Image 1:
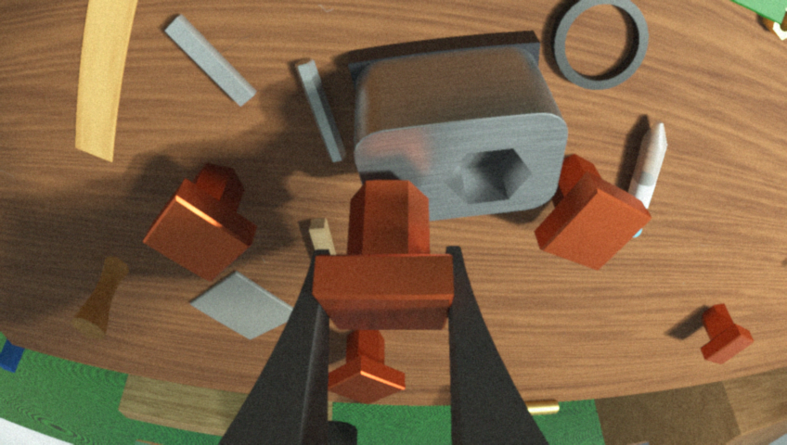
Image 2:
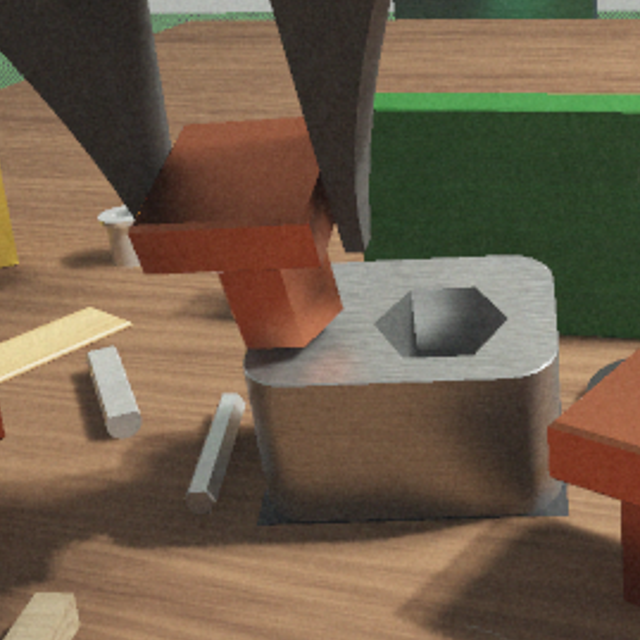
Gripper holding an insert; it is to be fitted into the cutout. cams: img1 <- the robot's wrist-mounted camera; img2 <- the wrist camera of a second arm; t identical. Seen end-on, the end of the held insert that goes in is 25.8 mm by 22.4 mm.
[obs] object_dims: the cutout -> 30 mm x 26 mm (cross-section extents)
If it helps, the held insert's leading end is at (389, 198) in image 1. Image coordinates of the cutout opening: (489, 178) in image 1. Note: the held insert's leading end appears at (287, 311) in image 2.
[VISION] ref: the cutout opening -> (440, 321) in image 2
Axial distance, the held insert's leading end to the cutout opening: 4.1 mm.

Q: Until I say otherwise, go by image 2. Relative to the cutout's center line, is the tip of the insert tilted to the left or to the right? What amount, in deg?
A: right, 5.8°
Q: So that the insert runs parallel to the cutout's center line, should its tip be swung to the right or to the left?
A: left
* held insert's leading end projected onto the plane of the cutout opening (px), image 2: (289, 326)
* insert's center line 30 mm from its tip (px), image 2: (252, 205)
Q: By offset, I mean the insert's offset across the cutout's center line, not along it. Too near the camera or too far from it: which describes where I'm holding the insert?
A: Too far from it.
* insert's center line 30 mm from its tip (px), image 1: (387, 285)
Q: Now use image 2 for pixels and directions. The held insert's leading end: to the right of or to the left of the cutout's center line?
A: left
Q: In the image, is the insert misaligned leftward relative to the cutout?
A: Yes
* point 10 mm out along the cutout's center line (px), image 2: (437, 283)
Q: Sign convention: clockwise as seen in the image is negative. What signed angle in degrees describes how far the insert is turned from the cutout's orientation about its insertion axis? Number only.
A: -5.3
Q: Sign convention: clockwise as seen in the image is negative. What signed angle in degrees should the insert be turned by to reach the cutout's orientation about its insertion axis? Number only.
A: 5.3
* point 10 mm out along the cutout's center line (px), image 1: (494, 201)
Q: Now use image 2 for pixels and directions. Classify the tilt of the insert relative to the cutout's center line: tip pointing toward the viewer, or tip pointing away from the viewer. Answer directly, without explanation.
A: away
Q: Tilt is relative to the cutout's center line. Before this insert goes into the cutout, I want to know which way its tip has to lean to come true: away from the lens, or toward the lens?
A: Toward the lens
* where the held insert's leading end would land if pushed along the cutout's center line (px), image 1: (388, 189)
